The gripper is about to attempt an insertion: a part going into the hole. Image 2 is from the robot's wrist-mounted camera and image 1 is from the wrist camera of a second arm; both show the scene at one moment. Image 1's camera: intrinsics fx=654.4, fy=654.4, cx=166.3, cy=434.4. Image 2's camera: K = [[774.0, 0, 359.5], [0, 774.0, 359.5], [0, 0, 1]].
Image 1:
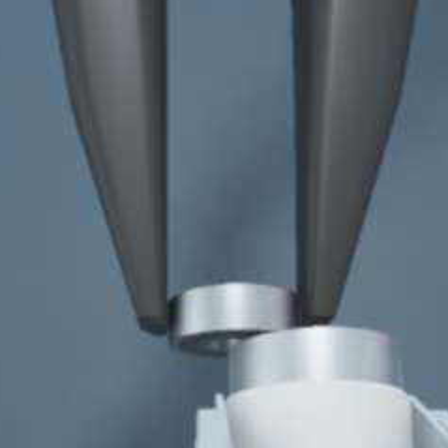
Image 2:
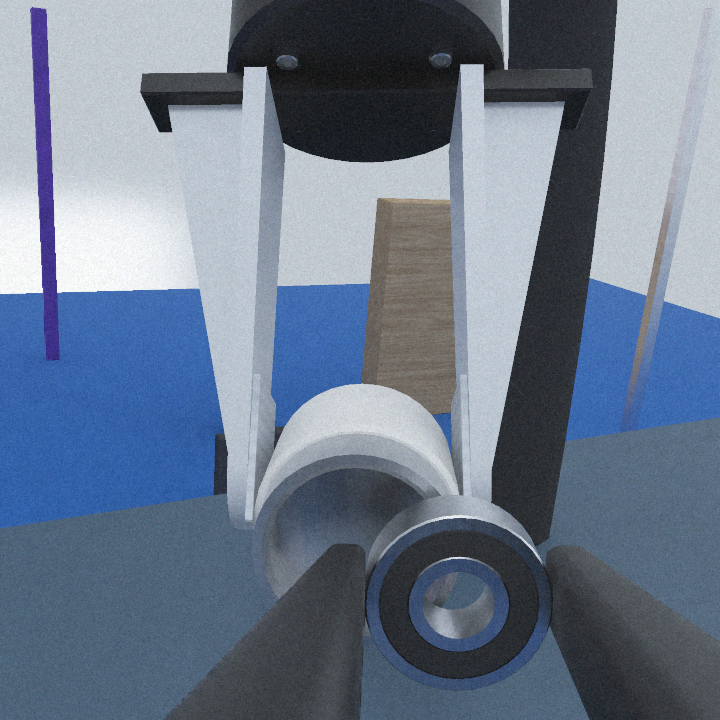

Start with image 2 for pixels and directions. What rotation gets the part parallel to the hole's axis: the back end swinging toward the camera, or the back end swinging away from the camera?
away
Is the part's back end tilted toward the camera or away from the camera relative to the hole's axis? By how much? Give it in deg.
4 deg toward
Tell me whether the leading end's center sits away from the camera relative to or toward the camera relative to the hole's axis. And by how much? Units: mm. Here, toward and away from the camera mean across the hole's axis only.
3.8 mm away
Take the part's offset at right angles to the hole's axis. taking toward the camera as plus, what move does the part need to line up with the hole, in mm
+3.8 mm
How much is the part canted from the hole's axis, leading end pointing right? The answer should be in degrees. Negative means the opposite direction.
-1
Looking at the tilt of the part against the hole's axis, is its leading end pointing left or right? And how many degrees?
1 deg left
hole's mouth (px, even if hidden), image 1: [311, 353]
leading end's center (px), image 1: [233, 344]
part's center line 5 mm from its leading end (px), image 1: [233, 322]
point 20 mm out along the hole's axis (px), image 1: [309, 264]
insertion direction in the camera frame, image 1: [-0.01, 0.99, -0.15]
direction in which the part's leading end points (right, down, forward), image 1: [0.01, 1.00, -0.08]
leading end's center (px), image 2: [452, 578]
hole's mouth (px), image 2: [355, 553]
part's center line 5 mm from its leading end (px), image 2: [455, 592]
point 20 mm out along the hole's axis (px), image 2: [350, 619]
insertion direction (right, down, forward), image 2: [0.03, -0.24, 0.97]
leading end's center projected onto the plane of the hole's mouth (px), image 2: [451, 570]
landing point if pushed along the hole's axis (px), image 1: [234, 356]
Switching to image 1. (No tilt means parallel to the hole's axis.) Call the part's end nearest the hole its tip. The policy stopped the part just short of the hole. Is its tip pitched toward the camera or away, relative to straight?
Its tip is pitched away from the camera.
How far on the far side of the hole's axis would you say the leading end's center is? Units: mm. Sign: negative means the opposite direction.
+0.6
